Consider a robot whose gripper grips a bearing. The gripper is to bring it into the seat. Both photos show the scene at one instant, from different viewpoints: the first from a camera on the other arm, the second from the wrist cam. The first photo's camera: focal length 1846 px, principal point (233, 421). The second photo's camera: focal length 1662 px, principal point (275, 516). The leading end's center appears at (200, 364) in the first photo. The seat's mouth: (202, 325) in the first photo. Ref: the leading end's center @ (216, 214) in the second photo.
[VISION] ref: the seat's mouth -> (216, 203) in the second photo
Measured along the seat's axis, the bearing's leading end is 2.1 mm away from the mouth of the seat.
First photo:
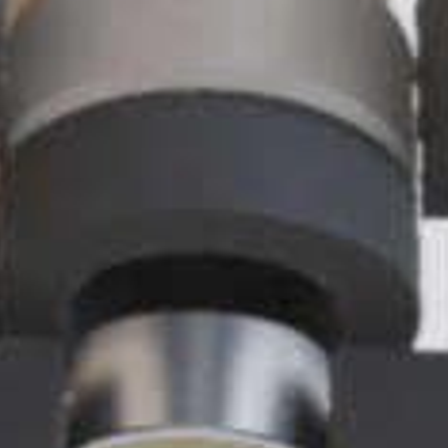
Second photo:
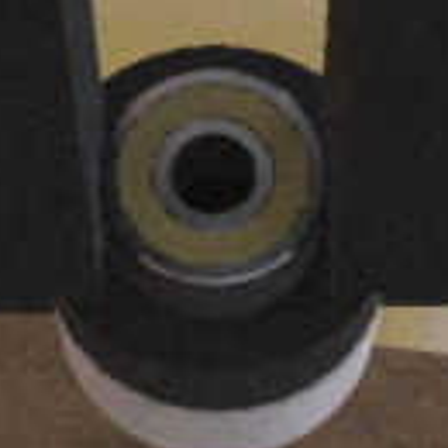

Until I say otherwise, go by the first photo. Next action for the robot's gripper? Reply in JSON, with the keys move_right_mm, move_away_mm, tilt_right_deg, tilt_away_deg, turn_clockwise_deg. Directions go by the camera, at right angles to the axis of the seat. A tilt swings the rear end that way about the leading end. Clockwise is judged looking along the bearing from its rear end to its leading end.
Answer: {"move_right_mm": 0.0, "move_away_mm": -2.1, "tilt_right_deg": 1, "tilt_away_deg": -5, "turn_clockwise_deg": 0}

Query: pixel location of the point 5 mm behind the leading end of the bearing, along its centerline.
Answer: (197, 429)

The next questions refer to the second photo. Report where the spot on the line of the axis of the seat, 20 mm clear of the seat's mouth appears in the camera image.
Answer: (213, 77)

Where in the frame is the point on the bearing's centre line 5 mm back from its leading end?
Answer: (214, 190)

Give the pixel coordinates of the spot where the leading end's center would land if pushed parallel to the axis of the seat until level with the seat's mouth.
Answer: (216, 225)

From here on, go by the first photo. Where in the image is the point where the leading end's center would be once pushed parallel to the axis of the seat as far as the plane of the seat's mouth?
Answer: (201, 339)
